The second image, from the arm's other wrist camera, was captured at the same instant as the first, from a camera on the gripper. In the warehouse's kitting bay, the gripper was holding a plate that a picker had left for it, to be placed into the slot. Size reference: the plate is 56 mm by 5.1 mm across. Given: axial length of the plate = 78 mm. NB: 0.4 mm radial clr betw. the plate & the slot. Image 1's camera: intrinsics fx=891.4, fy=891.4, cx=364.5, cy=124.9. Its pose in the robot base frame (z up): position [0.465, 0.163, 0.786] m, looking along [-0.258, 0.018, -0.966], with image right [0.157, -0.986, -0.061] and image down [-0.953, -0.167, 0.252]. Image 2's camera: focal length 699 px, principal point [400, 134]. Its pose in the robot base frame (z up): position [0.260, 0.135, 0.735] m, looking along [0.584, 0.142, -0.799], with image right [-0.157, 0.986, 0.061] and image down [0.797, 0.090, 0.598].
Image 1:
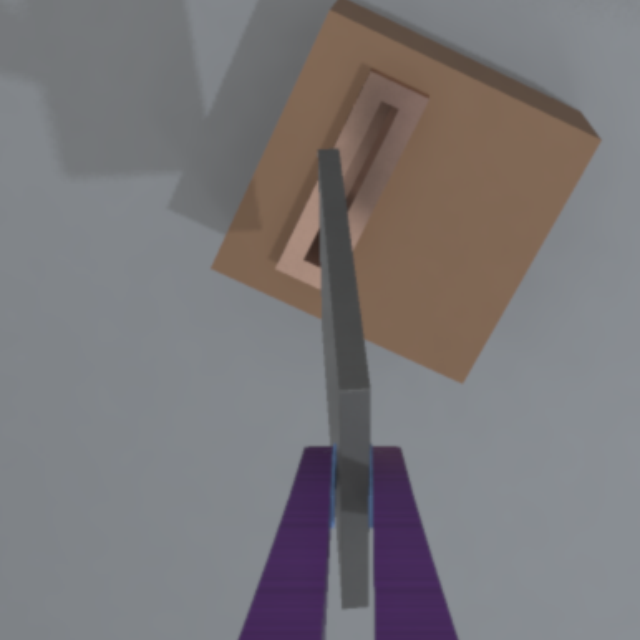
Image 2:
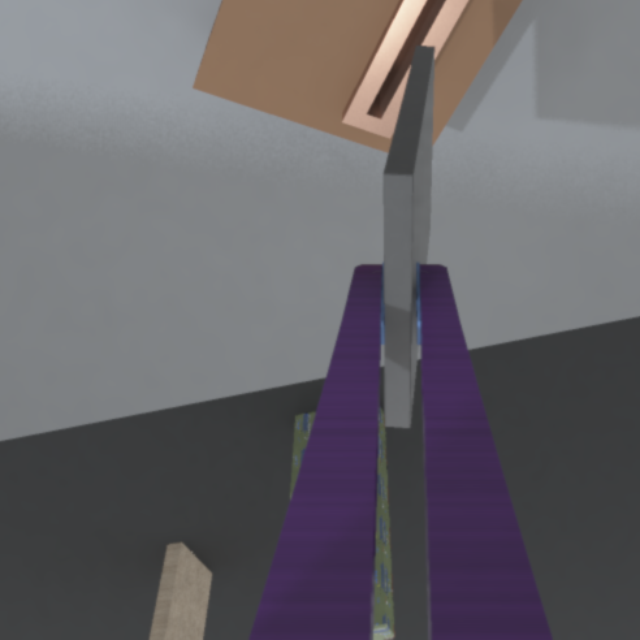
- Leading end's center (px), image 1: [330, 244]
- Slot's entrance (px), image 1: [350, 186]
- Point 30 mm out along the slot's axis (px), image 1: [341, 221]
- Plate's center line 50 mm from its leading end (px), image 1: [343, 390]
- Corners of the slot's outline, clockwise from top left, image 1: [381, 100], [399, 109], [320, 268], [303, 260]
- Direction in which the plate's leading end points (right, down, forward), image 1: [-0.09, -0.47, 0.88]
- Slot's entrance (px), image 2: [407, 53]
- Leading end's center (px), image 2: [423, 140]
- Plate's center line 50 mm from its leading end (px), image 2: [410, 231]
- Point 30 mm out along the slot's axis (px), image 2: [414, 103]
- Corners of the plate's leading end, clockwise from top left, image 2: [416, 45], [434, 45], [430, 226], [413, 225]
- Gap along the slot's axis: 48.1 mm
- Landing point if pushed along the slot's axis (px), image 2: [411, 55]
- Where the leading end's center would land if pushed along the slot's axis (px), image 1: [345, 184]
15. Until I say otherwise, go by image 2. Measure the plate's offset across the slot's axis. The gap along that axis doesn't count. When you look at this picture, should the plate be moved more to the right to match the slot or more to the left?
left
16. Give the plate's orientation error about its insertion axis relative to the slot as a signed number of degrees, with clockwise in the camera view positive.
-25.2°
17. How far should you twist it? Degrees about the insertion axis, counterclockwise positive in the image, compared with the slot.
-25.2
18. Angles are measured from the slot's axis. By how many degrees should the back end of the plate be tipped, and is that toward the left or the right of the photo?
6.8°, toward the right.
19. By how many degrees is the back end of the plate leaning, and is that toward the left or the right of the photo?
6.8°, toward the left.
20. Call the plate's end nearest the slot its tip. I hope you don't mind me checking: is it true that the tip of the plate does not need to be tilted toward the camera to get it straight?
No
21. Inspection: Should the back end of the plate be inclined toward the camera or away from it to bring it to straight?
The back end should be inclined 14.7° away from the camera.
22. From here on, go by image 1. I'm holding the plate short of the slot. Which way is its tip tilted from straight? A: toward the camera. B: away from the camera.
A
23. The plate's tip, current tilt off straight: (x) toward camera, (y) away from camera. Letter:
x
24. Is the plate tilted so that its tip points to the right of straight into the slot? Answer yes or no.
no
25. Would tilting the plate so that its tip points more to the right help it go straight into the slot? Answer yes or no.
yes
